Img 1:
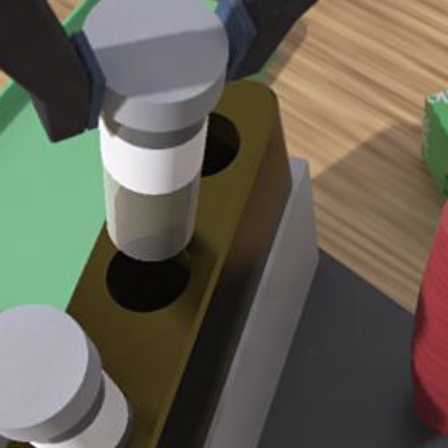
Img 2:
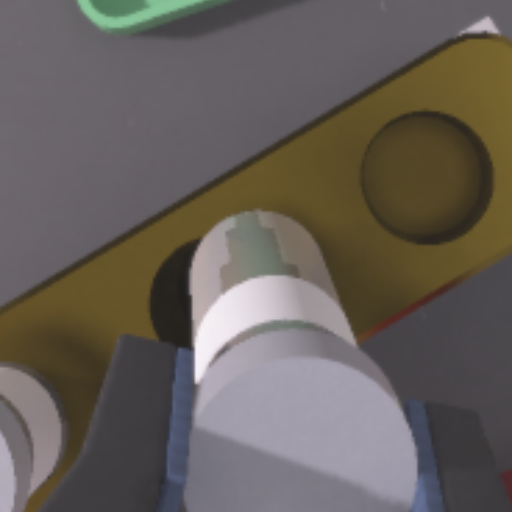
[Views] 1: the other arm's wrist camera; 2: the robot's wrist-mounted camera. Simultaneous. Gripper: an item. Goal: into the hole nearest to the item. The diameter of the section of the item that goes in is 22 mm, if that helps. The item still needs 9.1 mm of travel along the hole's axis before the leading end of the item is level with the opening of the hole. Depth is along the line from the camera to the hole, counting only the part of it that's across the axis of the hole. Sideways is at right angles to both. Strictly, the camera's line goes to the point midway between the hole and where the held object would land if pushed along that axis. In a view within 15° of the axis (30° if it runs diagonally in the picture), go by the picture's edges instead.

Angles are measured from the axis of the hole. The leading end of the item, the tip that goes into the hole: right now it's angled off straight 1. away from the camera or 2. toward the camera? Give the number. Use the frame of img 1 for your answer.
1
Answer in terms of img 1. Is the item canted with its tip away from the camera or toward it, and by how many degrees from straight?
Tip away from the camera, 9.7°
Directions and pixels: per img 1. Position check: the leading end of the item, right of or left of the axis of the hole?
Right
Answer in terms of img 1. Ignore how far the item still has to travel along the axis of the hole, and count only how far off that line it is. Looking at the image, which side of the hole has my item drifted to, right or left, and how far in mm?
Right, 6 mm
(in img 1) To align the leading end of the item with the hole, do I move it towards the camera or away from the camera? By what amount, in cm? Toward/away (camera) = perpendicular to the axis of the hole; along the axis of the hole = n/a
Towards, 0.7 cm
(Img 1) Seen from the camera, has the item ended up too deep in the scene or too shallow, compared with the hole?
Too deep
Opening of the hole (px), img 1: (148, 273)
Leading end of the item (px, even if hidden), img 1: (150, 224)
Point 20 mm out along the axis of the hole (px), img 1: (128, 236)
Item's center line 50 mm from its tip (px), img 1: (154, 117)
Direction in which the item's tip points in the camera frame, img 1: [-0.19, 0.40, 0.90]
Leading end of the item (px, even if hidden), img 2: (257, 275)
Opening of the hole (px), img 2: (214, 304)
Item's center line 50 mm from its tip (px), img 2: (282, 389)
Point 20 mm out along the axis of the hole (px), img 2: (199, 316)
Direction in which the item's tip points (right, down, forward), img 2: [-0.06, -0.06, 1.00]
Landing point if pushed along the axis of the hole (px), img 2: (262, 271)
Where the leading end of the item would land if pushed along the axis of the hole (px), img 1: (159, 240)
